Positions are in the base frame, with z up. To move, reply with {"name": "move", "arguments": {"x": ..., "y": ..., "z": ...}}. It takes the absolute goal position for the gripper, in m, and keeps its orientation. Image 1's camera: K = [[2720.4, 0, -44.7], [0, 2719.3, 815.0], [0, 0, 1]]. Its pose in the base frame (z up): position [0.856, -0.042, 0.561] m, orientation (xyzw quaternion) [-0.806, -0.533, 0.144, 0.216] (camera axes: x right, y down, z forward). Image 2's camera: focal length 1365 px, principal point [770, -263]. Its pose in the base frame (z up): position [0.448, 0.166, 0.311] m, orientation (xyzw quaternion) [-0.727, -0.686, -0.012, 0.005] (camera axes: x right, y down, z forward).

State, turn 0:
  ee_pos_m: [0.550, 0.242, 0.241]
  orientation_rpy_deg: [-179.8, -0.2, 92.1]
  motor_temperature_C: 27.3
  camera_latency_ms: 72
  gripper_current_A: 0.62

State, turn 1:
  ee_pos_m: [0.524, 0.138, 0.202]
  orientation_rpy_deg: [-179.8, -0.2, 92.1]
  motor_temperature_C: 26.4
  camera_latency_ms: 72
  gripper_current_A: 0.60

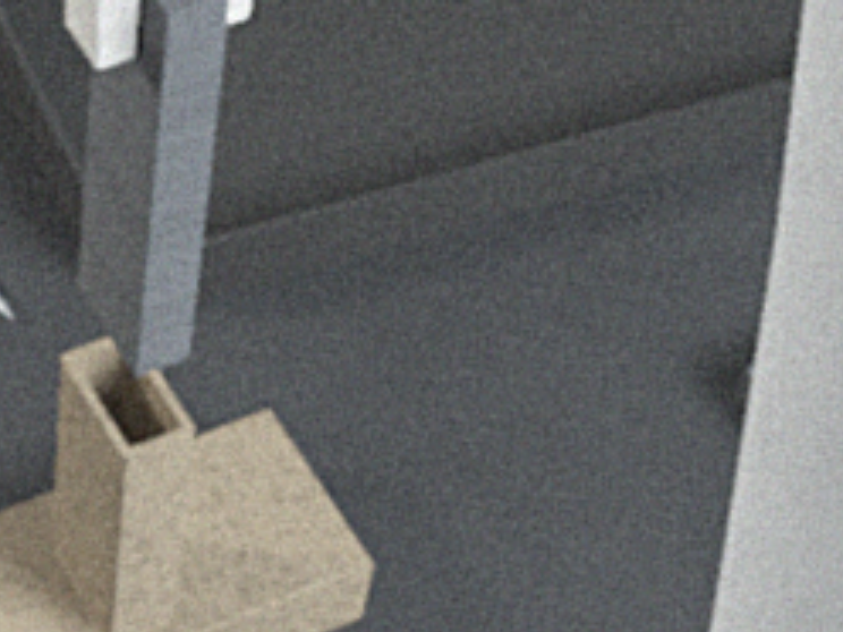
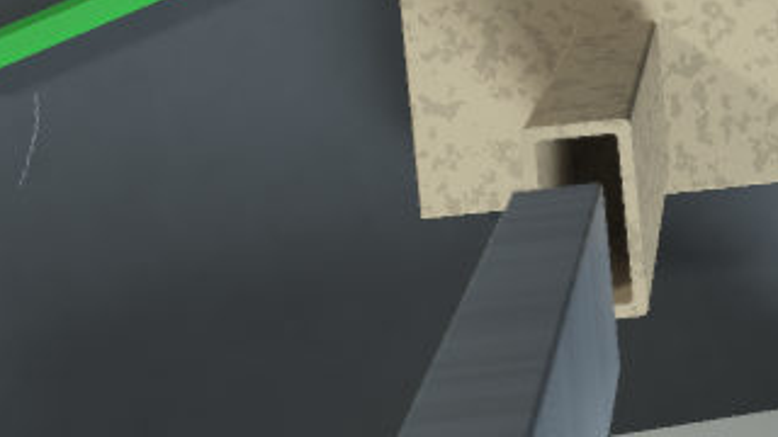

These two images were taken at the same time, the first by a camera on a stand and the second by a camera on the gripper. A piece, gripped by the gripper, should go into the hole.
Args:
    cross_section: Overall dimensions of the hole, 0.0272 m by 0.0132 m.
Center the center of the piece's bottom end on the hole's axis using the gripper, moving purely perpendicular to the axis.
{"name": "move", "arguments": {"x": 0.524, "y": 0.138, "z": 0.202}}
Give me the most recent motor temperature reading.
26.4 C
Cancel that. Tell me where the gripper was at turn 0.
[0.550, 0.242, 0.241]
